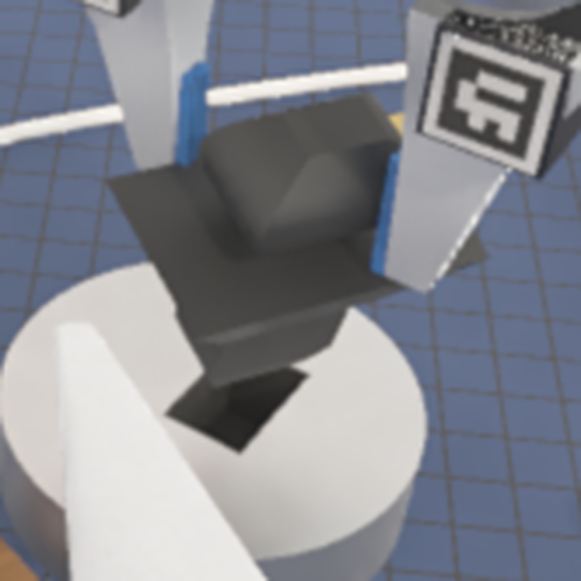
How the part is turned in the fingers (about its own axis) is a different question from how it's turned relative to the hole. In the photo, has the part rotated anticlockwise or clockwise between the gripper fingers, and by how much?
It has rotated 31° clockwise between the fingers.
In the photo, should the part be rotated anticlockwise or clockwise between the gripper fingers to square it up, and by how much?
It should be rotated 31° anticlockwise between the fingers.
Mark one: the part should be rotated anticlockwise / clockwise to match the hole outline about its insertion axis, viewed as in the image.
anticlockwise
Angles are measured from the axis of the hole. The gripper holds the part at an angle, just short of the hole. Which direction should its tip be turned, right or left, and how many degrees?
Right, 8 degrees
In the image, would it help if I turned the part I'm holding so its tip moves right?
Yes
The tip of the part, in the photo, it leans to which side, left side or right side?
left
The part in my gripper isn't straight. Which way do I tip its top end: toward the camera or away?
Away from the camera.
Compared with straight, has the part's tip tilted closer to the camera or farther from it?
Farther from the camera.
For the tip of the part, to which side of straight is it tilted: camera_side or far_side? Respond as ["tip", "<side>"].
["tip", "far_side"]
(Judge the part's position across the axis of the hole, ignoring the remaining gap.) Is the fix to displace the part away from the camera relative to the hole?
Yes
